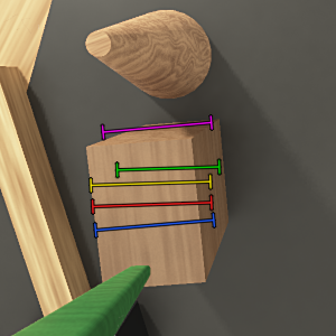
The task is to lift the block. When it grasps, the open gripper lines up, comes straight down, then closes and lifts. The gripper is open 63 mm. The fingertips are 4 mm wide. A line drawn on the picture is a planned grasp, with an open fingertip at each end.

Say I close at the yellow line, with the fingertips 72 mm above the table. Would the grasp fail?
No.
